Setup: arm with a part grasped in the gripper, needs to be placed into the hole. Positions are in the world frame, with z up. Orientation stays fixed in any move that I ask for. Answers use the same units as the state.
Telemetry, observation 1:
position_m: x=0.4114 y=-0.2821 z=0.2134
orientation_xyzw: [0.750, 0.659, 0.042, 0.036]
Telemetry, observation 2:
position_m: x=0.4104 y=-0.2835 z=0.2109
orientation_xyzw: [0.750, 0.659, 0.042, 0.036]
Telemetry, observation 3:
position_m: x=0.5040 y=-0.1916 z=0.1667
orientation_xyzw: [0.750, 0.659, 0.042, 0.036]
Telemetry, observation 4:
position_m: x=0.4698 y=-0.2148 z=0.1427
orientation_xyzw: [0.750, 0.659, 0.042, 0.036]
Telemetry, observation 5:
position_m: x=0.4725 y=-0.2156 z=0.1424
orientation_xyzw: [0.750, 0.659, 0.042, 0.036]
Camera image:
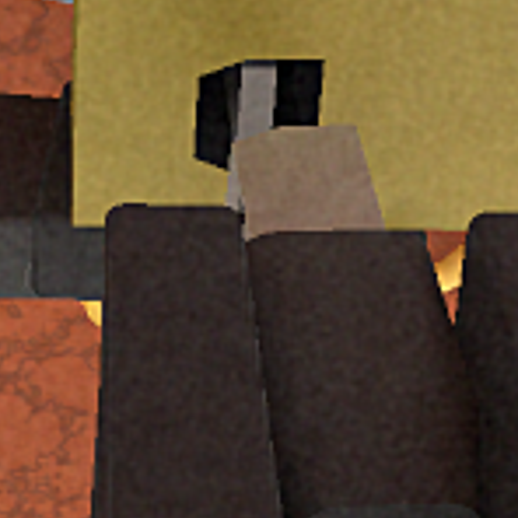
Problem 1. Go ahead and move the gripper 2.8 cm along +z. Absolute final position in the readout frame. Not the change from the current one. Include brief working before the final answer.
Now at x=0.4725 y=-0.2156 z=0.1424
Move by x=0.0000 y=0.0000 z=0.0280
x: 0.4725 + 0.0000 = 0.4725
y: -0.2156 + 0.0000 = -0.2156
z: 0.1424 + 0.0280 = 0.1704
Final answer: x=0.4725 y=-0.2156 z=0.1704

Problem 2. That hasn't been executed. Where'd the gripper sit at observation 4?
x=0.4698 y=-0.2148 z=0.1427

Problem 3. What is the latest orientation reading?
[0.750, 0.659, 0.042, 0.036]

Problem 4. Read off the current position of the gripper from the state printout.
x=0.4725 y=-0.2156 z=0.1424
